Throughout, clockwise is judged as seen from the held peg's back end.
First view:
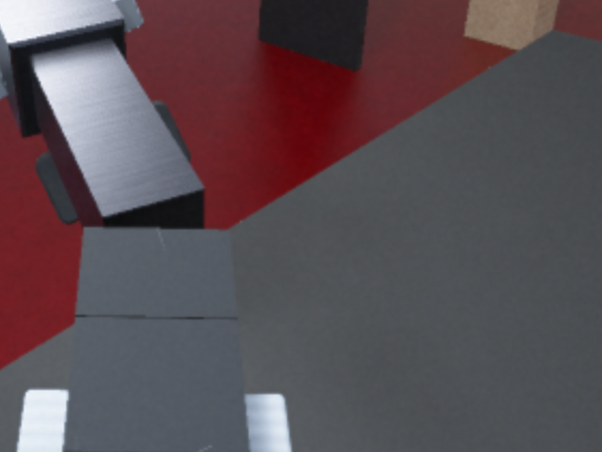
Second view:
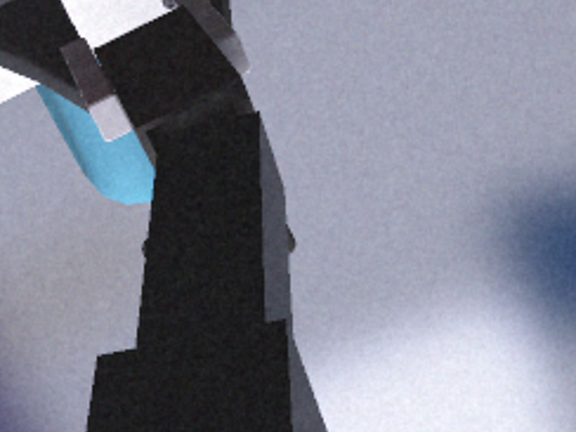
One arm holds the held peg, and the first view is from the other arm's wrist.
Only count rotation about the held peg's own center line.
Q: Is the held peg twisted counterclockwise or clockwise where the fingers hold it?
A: counterclockwise
